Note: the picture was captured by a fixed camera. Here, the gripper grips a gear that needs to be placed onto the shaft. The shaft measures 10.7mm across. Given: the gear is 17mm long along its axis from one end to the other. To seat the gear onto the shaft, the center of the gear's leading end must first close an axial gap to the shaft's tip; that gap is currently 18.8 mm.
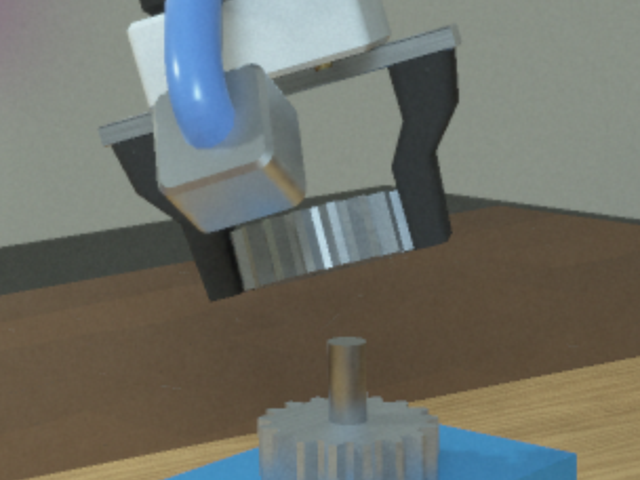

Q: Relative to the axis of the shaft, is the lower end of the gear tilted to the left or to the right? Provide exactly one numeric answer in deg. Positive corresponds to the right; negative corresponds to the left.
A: 13
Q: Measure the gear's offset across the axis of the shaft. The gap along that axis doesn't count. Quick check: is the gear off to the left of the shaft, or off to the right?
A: It's off to the left.
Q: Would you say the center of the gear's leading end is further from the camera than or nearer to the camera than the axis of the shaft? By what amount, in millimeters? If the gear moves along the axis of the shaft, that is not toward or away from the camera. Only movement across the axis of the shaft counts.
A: Hard to tell from this view: somewhere between 1 mm further and 12 mm further. I'd look again from closer, or from another side.
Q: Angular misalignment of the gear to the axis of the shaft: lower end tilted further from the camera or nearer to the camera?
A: nearer
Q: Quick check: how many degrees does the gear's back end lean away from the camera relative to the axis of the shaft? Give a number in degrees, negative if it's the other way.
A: 13
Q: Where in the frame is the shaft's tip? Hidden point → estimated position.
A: (346, 341)
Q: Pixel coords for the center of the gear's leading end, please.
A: (330, 270)
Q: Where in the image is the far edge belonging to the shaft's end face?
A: (346, 336)
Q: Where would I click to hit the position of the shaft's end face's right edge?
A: (366, 341)
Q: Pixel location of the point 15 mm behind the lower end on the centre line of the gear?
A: (317, 218)
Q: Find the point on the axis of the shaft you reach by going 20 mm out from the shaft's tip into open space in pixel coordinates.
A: (345, 270)
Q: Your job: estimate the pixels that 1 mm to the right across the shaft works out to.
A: 3.6
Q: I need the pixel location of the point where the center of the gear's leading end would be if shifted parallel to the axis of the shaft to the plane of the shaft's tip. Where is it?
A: (331, 335)
